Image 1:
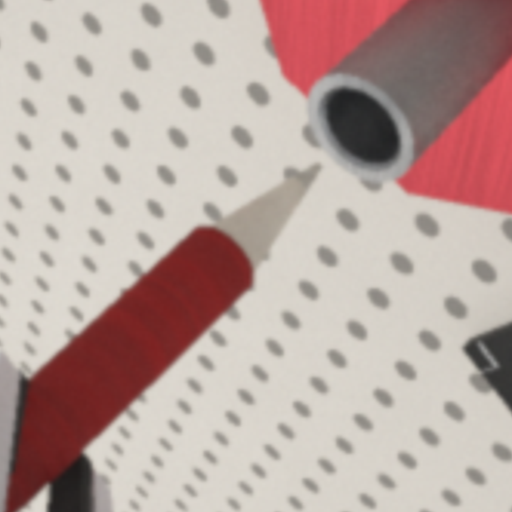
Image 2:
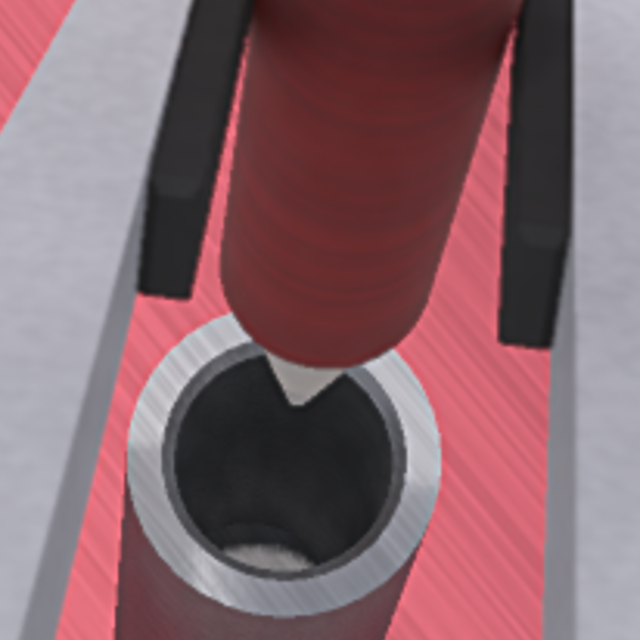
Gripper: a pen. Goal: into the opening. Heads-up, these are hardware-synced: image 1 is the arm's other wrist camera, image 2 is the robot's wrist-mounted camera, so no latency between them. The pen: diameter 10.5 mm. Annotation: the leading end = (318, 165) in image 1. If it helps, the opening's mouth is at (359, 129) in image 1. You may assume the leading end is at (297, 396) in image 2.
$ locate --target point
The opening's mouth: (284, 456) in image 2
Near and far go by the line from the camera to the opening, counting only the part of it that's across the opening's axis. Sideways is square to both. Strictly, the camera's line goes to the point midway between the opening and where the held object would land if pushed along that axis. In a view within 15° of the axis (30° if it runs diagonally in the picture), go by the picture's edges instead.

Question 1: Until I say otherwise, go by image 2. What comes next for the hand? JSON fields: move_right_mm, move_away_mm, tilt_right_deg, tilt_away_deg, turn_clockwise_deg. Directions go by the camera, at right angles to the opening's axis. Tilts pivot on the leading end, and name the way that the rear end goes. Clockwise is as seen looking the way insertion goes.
{"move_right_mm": 0.0, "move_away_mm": -0.7, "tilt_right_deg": 0, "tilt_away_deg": 0, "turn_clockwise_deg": 0}
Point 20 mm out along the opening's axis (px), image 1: (278, 207)
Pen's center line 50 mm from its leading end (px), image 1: (73, 398)
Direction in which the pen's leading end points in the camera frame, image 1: [0.69, -0.59, 0.42]
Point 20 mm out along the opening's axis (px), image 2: (308, 350)
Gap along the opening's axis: 9.5 mm
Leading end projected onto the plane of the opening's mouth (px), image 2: (286, 444)
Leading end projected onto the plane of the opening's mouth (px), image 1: (355, 130)
